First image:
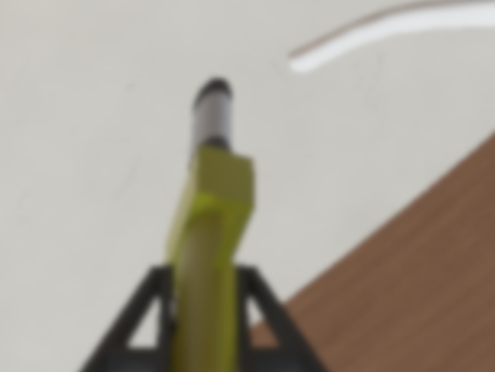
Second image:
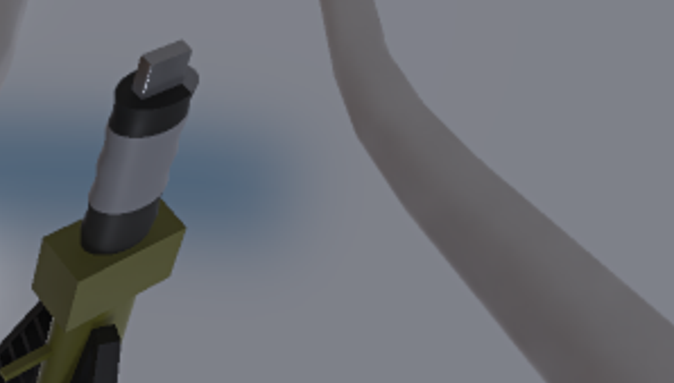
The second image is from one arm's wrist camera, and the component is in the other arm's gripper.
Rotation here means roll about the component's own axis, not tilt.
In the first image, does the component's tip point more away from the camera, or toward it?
away
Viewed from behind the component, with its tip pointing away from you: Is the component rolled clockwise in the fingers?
yes
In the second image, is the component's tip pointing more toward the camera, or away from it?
toward
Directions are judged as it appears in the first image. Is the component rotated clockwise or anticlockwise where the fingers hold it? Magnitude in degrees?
clockwise, 16°
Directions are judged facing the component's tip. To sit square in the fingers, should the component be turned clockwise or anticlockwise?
clockwise
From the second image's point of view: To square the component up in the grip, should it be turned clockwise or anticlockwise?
clockwise
